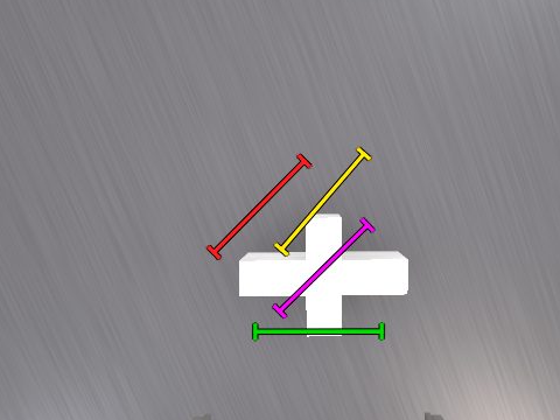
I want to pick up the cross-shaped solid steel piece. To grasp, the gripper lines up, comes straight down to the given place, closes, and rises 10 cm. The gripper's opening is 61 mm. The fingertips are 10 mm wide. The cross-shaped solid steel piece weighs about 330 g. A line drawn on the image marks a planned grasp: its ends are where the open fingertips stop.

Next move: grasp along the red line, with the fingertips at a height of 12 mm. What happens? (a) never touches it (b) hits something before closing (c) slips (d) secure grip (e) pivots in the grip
a
